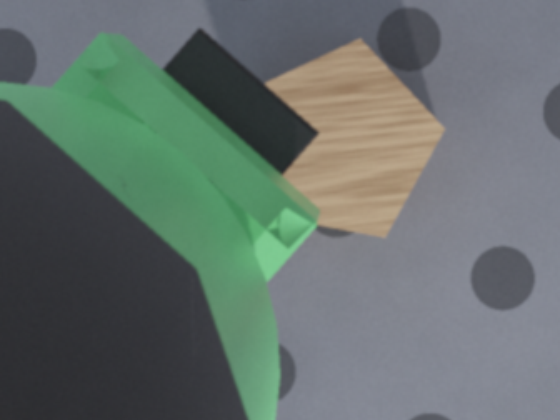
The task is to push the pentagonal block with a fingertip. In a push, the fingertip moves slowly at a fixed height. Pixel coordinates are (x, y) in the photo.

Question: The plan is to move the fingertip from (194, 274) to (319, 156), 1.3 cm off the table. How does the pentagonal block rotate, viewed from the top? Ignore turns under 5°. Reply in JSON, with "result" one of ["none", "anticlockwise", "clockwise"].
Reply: {"result": "none"}
